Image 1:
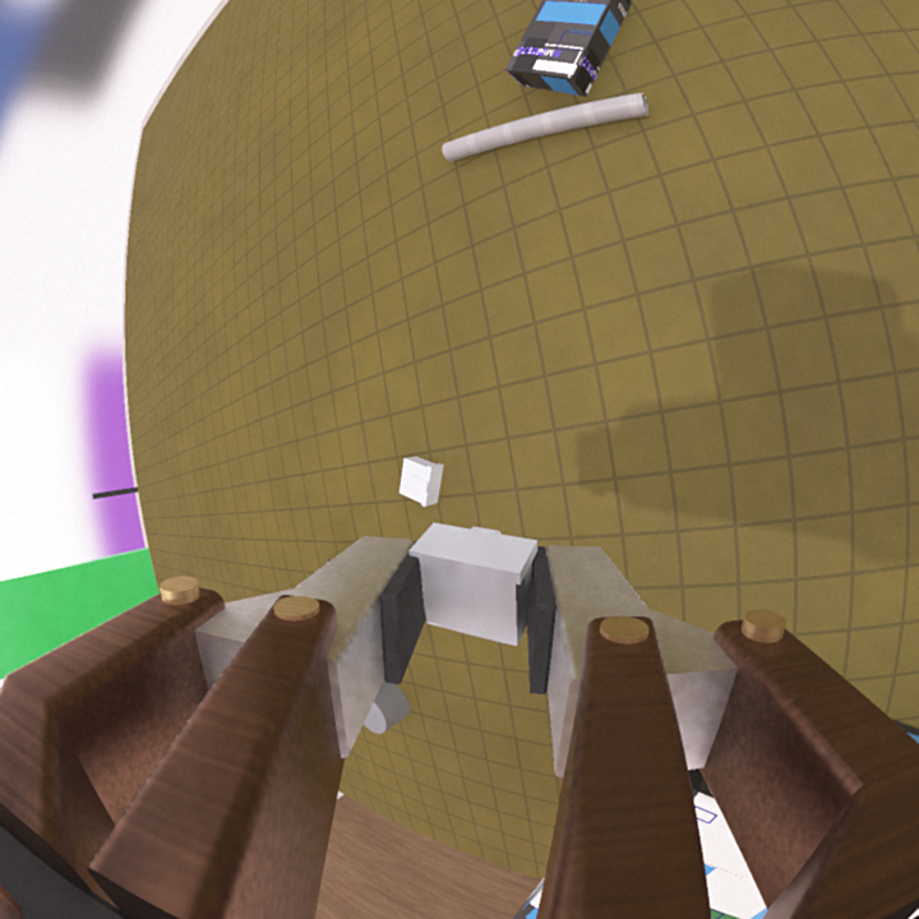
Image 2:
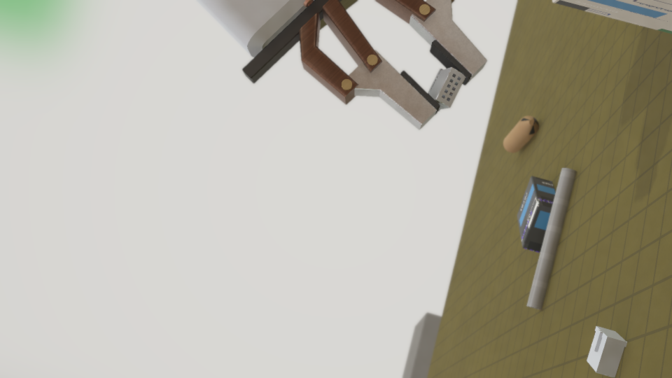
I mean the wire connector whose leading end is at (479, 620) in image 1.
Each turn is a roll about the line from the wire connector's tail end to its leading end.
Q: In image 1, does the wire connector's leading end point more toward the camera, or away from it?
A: Away
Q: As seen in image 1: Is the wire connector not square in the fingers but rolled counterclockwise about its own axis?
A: No
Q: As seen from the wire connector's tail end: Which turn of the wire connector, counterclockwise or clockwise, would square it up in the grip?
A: Counterclockwise
